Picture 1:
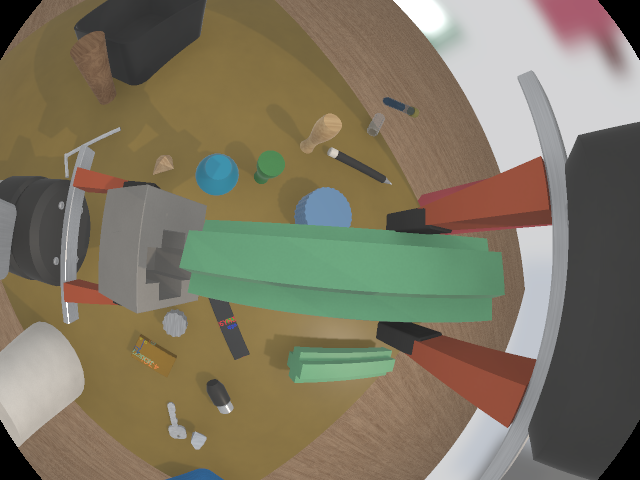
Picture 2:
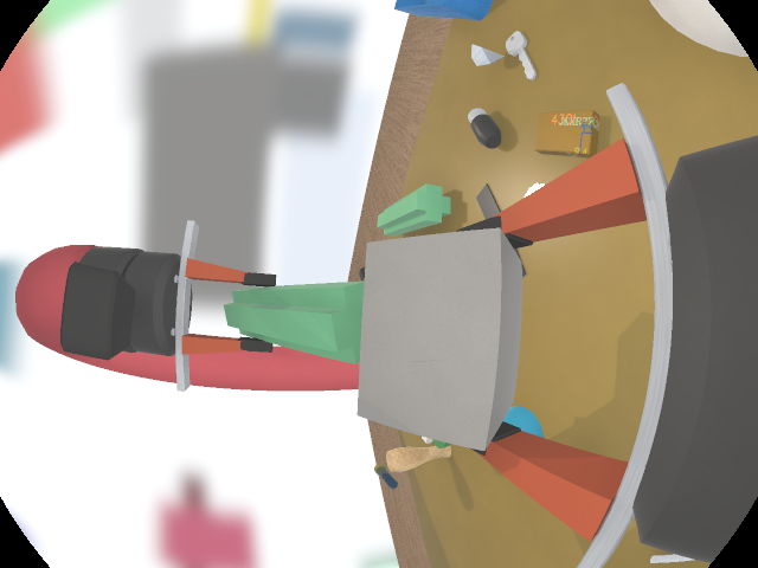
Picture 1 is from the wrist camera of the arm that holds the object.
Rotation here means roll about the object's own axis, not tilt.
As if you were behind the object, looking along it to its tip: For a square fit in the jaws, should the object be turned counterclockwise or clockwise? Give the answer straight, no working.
Counterclockwise
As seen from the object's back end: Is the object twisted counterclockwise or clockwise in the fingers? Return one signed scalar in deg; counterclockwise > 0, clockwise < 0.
-16
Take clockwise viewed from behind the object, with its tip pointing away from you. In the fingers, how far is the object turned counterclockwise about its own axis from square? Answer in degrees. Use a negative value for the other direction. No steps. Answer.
-16
